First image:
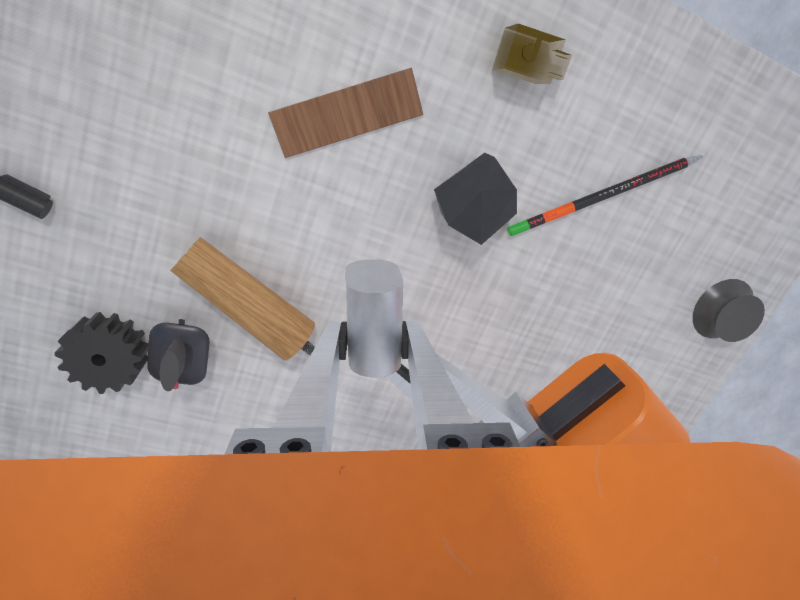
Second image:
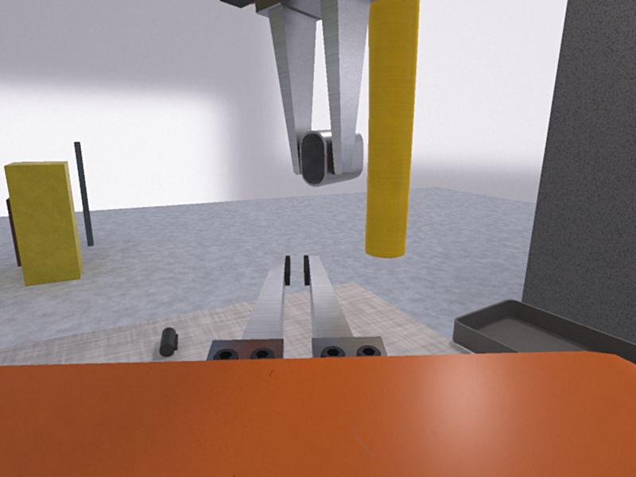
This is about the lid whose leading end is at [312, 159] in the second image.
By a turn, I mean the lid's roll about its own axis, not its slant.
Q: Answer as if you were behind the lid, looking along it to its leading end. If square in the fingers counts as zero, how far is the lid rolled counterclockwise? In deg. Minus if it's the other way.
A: 5
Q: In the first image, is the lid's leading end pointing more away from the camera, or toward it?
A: away
